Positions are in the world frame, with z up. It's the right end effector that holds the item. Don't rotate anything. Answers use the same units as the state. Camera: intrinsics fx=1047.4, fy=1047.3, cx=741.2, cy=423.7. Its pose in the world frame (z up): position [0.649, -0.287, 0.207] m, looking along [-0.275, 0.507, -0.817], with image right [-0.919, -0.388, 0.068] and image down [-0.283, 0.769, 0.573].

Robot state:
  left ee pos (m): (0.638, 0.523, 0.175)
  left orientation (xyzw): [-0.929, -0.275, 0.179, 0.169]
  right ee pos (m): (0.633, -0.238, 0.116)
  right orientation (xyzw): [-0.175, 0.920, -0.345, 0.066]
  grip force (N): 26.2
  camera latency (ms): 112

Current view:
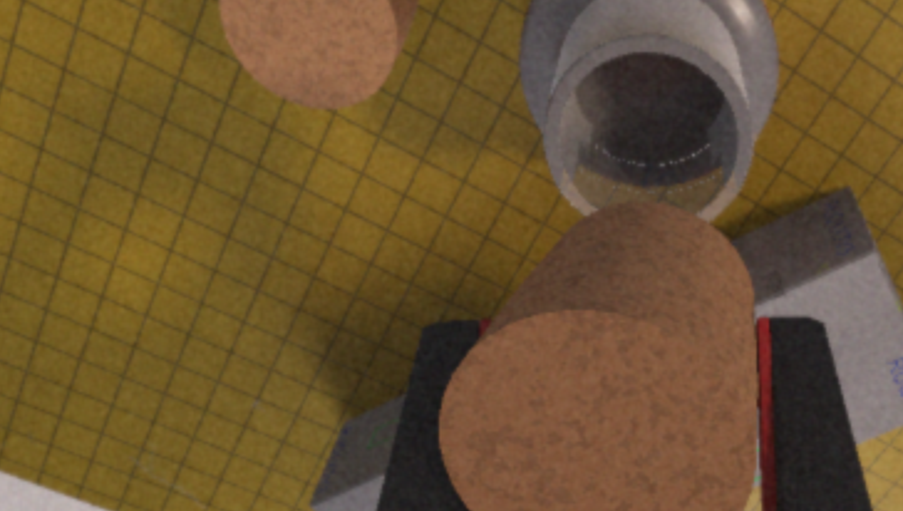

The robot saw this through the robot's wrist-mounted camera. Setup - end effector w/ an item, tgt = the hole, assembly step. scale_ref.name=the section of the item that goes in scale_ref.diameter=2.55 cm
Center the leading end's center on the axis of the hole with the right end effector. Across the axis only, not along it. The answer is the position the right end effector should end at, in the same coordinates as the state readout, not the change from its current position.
(0.634, -0.239, 0.116)

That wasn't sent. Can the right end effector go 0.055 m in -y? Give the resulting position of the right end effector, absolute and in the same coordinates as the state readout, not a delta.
(0.633, -0.293, 0.116)
